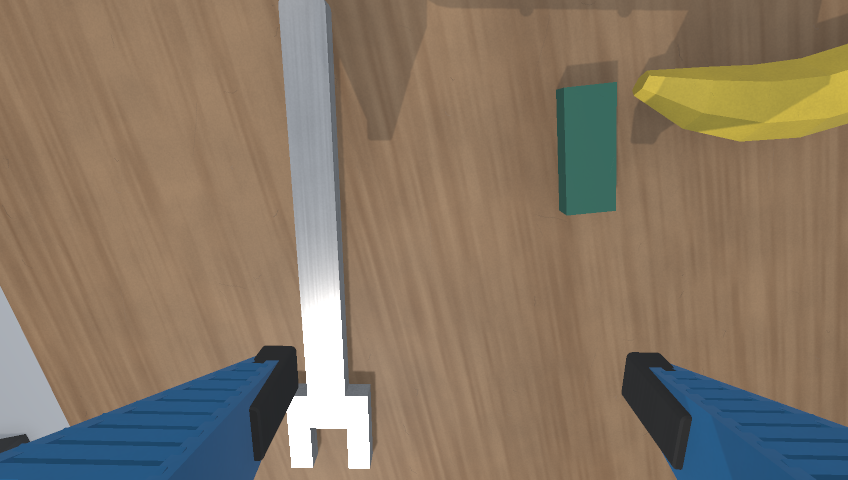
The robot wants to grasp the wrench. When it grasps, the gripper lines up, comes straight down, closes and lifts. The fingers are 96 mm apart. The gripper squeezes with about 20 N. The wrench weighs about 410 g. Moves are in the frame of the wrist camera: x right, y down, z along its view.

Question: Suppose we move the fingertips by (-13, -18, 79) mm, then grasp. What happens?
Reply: A finger hits the wrench on the way in.
